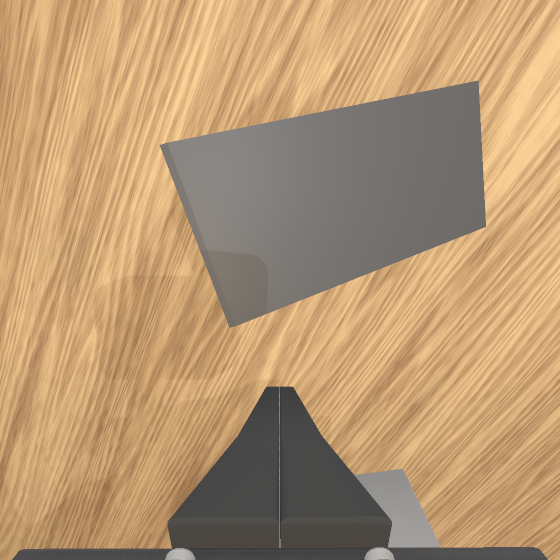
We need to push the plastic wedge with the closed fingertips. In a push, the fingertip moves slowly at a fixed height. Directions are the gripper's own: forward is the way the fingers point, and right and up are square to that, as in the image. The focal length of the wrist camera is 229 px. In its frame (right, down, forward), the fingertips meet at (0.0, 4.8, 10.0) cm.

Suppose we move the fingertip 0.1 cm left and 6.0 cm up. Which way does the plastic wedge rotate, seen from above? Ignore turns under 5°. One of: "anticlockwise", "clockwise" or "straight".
clockwise

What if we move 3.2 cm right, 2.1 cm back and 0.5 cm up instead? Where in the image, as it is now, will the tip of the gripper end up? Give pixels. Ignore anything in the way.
(371, 421)

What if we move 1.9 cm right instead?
(322, 389)
